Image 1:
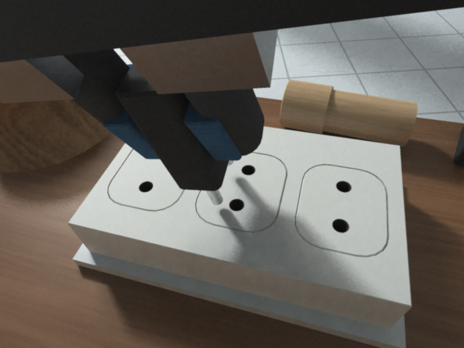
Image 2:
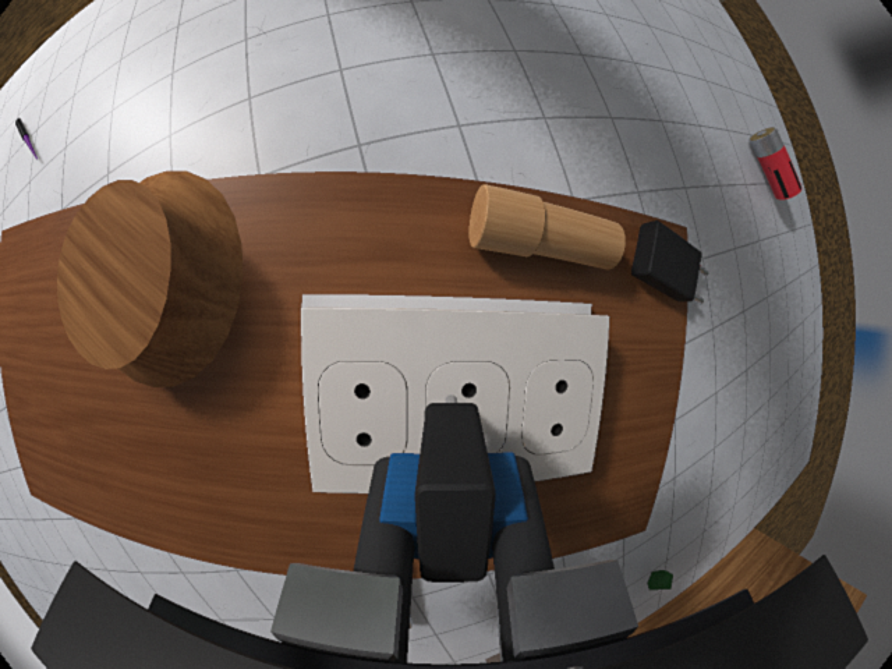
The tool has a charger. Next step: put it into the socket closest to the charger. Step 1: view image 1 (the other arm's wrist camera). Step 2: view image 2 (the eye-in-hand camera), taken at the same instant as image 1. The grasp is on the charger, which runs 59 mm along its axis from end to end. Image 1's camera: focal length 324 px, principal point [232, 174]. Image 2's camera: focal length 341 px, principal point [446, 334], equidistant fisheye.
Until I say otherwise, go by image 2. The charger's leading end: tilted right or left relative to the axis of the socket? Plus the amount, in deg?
Right, 10°

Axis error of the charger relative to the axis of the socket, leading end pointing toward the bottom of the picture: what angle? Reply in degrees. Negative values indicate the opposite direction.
-7

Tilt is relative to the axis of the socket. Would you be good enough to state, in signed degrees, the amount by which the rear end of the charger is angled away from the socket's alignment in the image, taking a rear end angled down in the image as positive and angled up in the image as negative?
+7°

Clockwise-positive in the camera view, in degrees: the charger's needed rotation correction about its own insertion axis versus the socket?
2°

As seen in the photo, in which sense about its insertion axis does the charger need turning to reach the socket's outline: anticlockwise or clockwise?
clockwise

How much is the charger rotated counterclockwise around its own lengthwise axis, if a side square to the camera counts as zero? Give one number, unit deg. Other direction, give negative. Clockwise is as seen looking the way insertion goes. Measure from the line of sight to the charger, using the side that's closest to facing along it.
-2

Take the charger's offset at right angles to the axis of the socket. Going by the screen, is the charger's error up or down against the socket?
The error is down on the screen.

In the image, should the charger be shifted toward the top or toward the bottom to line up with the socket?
Toward the top
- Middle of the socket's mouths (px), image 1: [242, 186]
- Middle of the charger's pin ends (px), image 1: [223, 180]
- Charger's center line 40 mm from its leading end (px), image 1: [188, 107]
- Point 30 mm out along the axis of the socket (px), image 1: [240, 131]
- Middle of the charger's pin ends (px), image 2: [451, 423]
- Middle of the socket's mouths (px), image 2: [468, 414]
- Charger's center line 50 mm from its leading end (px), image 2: [453, 515]
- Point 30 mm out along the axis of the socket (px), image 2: [491, 445]
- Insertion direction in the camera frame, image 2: [-0.18, -0.09, 0.98]
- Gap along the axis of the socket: 4 mm
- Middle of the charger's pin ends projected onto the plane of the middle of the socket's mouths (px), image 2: [449, 419]
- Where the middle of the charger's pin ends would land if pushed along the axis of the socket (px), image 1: [224, 187]

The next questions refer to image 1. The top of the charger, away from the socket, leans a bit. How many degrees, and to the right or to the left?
12° to the left

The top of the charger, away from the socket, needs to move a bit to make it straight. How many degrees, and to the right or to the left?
12° to the right
